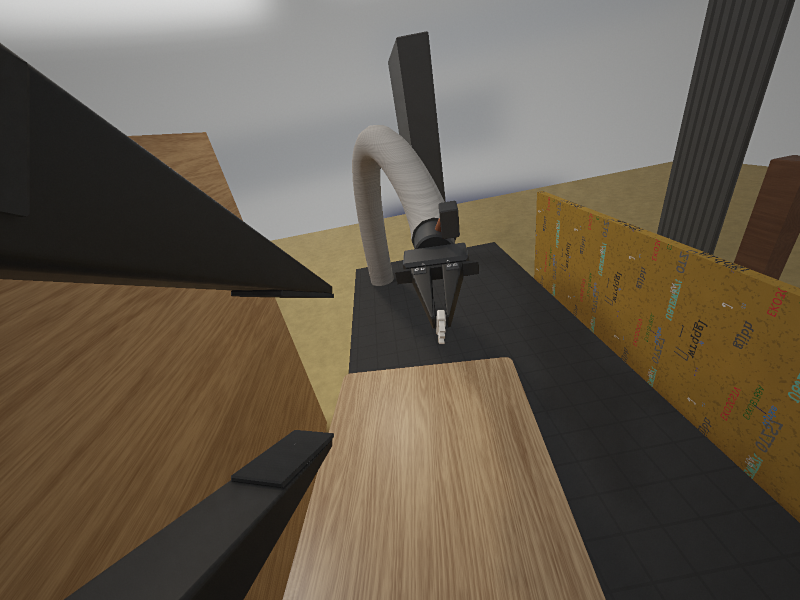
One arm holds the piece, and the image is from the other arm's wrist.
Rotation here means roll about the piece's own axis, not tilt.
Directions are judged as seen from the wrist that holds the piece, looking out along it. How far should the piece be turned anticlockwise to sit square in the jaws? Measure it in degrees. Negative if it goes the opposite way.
-10
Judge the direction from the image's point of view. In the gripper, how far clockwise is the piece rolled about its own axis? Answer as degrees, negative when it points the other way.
10
